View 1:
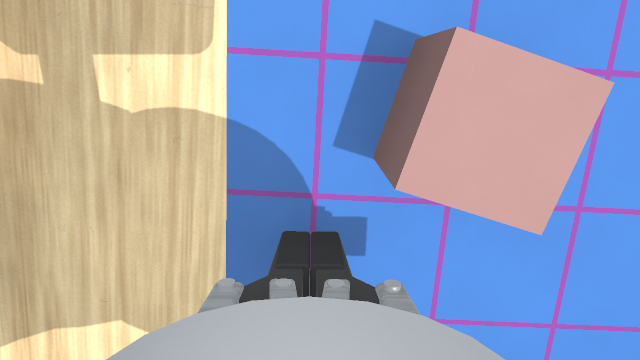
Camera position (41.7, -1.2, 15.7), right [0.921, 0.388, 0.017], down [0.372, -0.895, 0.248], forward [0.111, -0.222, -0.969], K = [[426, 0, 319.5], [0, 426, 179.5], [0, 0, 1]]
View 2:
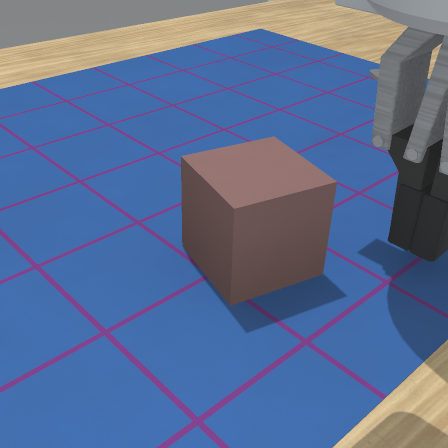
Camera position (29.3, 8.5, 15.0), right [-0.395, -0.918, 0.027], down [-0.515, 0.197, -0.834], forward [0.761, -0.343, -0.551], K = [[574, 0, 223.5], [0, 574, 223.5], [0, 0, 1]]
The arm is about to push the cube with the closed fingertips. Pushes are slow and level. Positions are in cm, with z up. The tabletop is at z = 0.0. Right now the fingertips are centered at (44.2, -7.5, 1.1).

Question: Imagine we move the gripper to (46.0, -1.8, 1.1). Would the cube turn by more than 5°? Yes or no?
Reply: Yes
